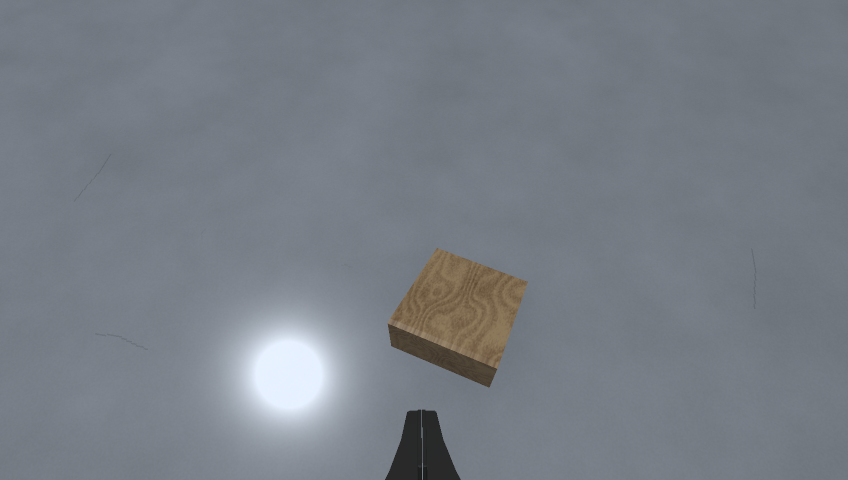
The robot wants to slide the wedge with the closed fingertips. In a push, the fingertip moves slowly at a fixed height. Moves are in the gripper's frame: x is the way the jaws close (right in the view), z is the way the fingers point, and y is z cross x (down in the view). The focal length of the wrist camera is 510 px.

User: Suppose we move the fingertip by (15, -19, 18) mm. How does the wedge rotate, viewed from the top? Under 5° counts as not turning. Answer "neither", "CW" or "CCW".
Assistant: CCW

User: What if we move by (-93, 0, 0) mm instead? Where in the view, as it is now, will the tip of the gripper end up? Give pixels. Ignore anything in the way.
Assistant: (133, 420)

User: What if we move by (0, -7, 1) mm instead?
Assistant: (421, 396)

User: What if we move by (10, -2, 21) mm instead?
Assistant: (449, 377)
